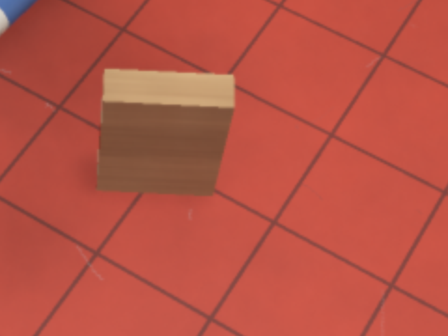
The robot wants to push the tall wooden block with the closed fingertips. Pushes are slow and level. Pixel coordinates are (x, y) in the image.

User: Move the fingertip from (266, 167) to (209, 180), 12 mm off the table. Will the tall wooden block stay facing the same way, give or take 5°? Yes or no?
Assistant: No

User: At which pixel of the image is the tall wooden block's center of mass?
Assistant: (161, 135)

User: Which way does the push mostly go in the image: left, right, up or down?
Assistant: left
